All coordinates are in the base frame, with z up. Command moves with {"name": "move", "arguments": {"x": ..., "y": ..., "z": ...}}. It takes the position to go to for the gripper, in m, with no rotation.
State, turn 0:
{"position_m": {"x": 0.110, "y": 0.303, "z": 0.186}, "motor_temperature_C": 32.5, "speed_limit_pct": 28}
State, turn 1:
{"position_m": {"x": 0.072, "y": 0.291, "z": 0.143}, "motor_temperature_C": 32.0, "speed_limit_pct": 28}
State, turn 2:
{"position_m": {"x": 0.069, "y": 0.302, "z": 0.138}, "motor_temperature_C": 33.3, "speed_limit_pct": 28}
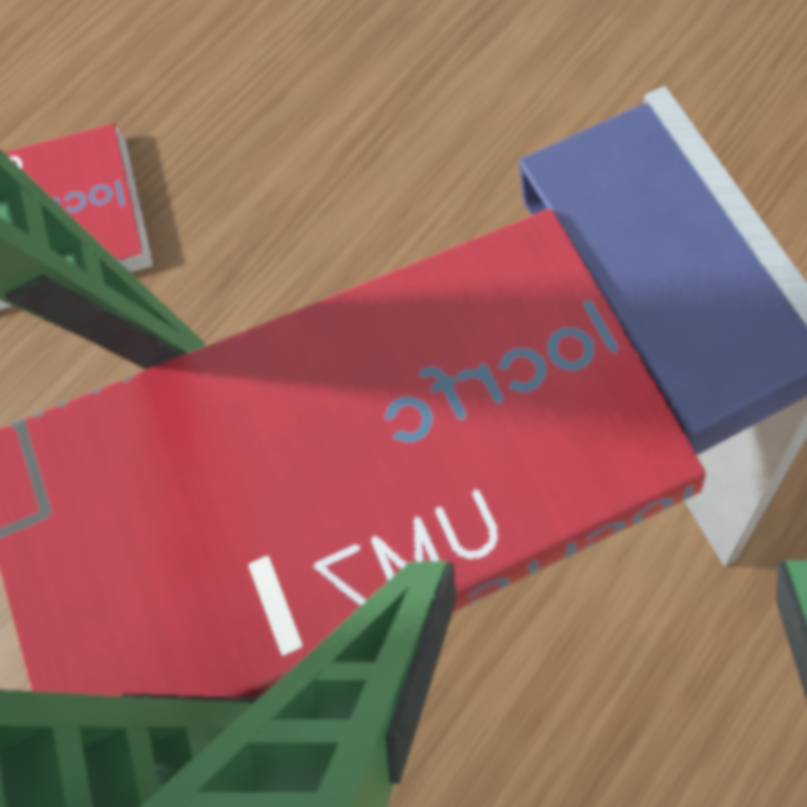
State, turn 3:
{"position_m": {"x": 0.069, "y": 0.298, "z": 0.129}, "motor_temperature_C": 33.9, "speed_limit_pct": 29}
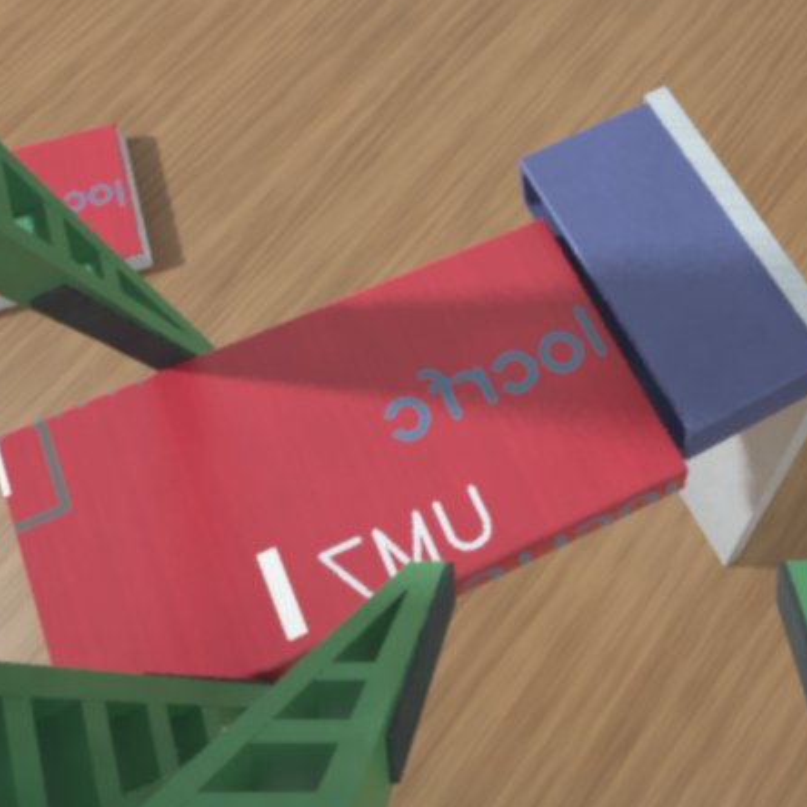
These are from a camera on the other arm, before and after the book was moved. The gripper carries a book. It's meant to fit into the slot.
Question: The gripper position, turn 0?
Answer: {"x": 0.110, "y": 0.303, "z": 0.186}
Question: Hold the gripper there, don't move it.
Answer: {"name": "move", "arguments": {"x": 0.069, "y": 0.298, "z": 0.129}}
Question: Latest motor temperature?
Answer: 33.9 C
